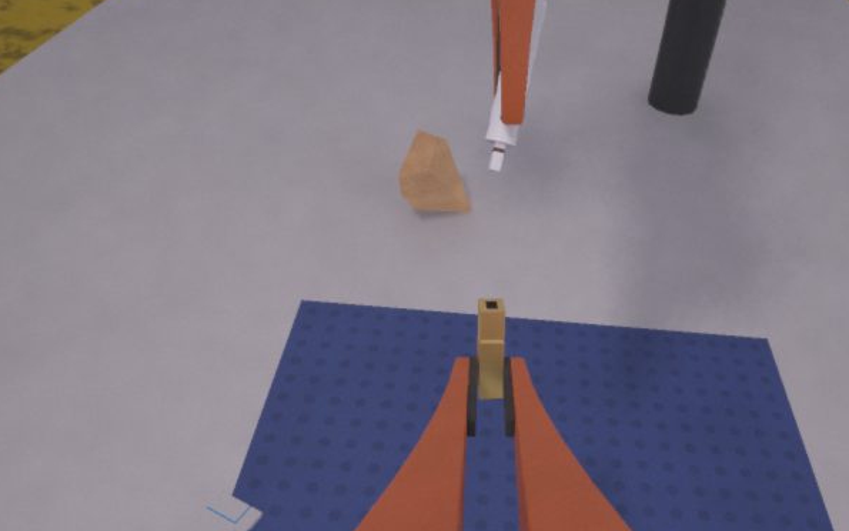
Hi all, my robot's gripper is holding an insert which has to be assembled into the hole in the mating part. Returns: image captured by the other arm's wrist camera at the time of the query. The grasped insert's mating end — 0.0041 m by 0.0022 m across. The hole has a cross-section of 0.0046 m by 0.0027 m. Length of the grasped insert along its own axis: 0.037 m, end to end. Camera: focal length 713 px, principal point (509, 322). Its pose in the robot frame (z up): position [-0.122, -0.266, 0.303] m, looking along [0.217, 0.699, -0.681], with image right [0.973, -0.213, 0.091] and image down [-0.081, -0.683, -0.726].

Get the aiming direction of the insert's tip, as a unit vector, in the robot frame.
[-0.27, -0.53, -0.80]
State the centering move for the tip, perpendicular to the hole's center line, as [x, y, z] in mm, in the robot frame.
[-0.9, -4.7, 1.5]
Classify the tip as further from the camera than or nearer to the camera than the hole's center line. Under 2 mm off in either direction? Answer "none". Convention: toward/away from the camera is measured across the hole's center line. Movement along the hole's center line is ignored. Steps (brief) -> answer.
Tip at (493, 170), hole at (491, 304)
Gap along the axis ≈ 30.2 mm
Pushed straight in, it lands at (491, 296)
Its miss has a component of 8.6 px further from the camera
Scale that way ≈ 1.71 px/mm
Offset = 8.6 / 1.71 = 5.0 mm
Answer: Further
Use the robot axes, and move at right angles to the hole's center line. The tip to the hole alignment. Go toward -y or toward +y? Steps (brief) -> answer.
Move to the right ≈ 0.2 mm, along [0.98, -0.21, 0.06]
Move further from the camera ≈ -5.0 mm, along [0.22, 0.93, -0.30]
y: 0.2 × -0.21 + -5.0 × 0.93 = -4.7 mm
Answer: -y
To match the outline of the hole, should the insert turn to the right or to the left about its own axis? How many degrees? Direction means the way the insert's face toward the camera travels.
Can't tell exactly from this view: somewhere between 10 degrees left and 26 degrees right. A closer look or another angle would help.
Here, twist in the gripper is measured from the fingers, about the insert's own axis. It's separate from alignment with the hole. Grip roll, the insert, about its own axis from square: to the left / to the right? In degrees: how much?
Unclear from this view: somewhere between 19 degrees left and 17 degrees right. I'd look again from closer, or from another side.
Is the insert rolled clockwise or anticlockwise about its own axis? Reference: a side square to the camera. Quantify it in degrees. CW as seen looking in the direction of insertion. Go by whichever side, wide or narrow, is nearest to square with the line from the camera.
Unclear from this view: somewhere between 17 degrees clockwise and 19 degrees anticlockwise. A closer look or another angle would help.
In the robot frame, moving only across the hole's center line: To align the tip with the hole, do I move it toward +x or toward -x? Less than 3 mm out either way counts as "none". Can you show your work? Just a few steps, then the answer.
Move to the right ≈ 0.2 mm, along [0.98, -0.21, 0.06]
Move further from the camera ≈ -5.0 mm, along [0.22, 0.93, -0.30]
x: 0.2 × 0.98 + -5.0 × 0.22 = -0.9 mm
Answer: none
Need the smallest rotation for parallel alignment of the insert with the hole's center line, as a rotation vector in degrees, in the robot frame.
[15, -15, 5]
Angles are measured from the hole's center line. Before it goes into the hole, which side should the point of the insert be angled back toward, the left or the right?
It should be angled back toward the right.
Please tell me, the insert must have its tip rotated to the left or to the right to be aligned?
To the right.
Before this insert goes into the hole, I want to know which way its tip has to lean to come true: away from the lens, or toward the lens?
Away from the lens
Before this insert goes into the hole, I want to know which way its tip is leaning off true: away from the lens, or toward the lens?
Toward the lens
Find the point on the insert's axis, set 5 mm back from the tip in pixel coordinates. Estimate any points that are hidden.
(499, 148)
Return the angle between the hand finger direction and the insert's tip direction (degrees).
22
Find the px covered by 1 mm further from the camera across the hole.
1.8
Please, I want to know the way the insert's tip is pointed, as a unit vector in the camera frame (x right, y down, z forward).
[-0.22, 0.97, 0.12]
